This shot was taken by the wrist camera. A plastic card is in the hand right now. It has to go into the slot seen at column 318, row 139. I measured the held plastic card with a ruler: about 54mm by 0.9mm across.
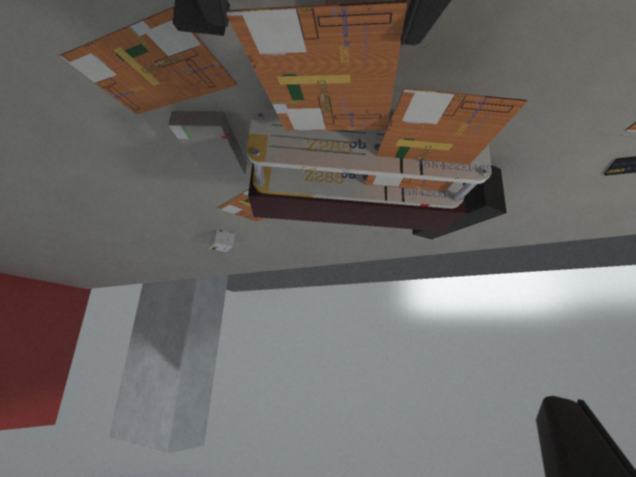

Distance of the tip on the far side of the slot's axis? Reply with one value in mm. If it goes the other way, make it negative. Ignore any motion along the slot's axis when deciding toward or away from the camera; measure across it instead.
0
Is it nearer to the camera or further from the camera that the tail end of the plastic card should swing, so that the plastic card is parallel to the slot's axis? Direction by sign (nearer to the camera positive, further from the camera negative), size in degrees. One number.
-14
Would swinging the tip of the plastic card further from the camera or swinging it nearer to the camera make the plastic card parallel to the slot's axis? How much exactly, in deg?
Nearer, 14°
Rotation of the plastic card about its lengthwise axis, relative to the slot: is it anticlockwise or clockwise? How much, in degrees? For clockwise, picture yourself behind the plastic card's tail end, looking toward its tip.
0°
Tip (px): (335, 129)
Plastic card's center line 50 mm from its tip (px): (325, 76)
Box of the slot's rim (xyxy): [271, 134, 364, 144]
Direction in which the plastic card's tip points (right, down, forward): [0.13, 0.12, 0.98]
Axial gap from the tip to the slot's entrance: 11 mm
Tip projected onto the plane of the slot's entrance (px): (333, 141)
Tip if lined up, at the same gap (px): (319, 126)
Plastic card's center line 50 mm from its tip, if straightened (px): (350, 52)
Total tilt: 17°
